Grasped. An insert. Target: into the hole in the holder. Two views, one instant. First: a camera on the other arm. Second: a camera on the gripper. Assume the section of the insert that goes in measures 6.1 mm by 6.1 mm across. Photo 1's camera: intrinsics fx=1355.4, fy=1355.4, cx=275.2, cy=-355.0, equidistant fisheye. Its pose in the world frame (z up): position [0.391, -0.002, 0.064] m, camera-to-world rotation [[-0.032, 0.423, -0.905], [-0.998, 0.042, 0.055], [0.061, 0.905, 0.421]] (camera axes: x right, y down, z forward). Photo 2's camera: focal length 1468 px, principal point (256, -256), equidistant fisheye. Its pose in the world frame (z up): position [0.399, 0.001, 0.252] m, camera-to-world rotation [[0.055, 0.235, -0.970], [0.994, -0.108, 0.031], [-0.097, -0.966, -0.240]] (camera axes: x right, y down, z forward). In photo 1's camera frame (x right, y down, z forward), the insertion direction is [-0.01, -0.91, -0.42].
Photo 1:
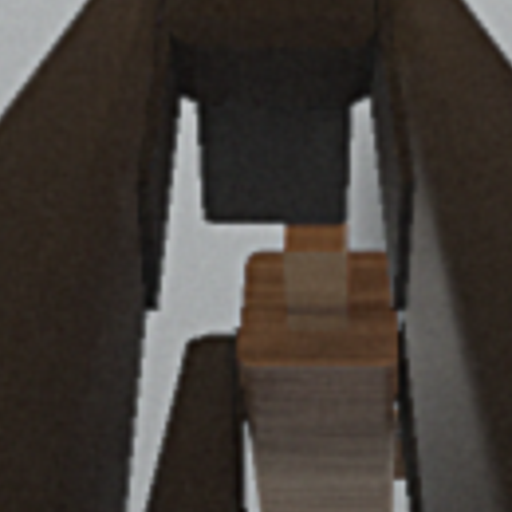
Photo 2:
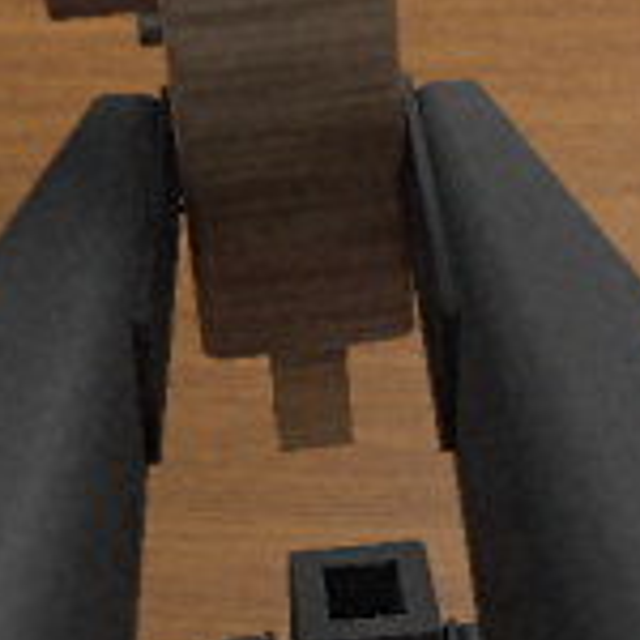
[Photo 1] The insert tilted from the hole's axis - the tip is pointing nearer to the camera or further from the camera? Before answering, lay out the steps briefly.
Tip at (315, 229)
50 mm back along its center line: (327, 463)
If it were straight, that would be at (309, 478)
The difference has a component of 14.2 px further from the camera
At about 6.53 px/mm, that's 14.2 / 6.53 = 2.2 mm
Its tail end leans asin(2.2 / 50) = 3° that way, so its tip points nearer to the camera
Answer: nearer
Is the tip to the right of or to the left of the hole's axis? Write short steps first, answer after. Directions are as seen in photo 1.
Tip at (315, 229), hole at (277, 176)
Gap along the axis ≈ 14.6 mm
Pushed straight in, it lands at (317, 127)
Its miss has a component of 40.0 px to the right
Scale that way ≈ 11.13 px/mm
Offset = 40.0 / 11.13 = 3.6 mm
Answer: right
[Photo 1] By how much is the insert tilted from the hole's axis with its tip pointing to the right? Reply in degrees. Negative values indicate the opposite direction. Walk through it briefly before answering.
Tip at (315, 229)
50 mm back along its center line: (327, 463)
If it were straight, that would be at (309, 478)
The difference has a component of 17.5 px to the right
At about 8.06 px/mm, that's 17.5 / 8.06 = 2.2 mm
Its tail end leans asin(2.2 / 50) = 3° that way, so its tip points to the left
Answer: -3
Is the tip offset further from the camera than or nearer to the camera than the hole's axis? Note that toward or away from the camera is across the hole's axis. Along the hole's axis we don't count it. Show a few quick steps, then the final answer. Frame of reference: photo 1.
Photo 1: tip at (315, 229), hole at (277, 176)
Photo 2: tip at (312, 427), hole at (363, 590)
Let g be the gap along the axis, d the offset away from photo 1's camera, and s the offset to the right in photo 1
s ≈ 3.6 mm
In photo 1 it looks 5.5 mm out along the axis: 0.68 g - 0.73 d + 0.02 s = 5.5
In photo 2 it looks 14.2 mm out along the axis: 0.68 g + 0.73 d - 0.07 s = 14.2
Solving: g = 14.6 mm, d = 6.2 mm
Answer: further
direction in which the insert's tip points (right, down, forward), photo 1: [-0.05, -0.89, -0.46]
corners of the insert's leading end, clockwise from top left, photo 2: (273, 410), (344, 402), (353, 444), (280, 454)
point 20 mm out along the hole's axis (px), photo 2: (362, 424)
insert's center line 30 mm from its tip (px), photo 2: (284, 119)
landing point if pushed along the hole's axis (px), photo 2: (316, 545)
